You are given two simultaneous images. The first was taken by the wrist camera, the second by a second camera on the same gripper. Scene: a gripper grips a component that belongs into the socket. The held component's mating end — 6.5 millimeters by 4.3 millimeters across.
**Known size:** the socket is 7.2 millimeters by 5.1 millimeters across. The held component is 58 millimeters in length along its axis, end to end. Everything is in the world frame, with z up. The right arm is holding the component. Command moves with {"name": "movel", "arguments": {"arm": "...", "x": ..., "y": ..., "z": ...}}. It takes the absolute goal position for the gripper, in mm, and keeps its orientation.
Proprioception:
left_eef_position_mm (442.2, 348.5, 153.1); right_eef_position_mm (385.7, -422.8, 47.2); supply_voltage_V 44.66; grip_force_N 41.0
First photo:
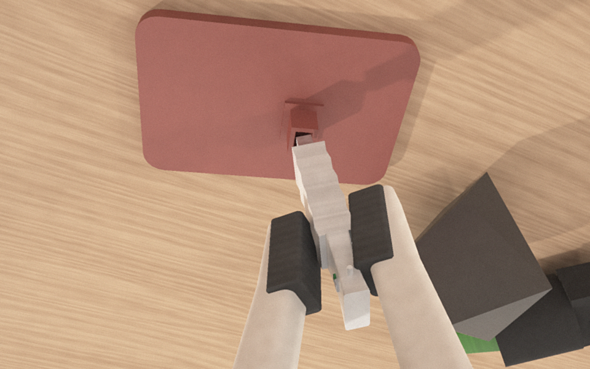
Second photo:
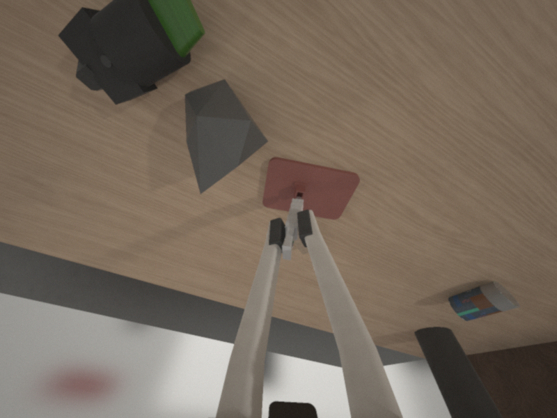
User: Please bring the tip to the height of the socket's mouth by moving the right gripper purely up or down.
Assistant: {"name": "movel", "arguments": {"arm": "right", "x": 385.7, "y": -422.8, "z": 43.9}}
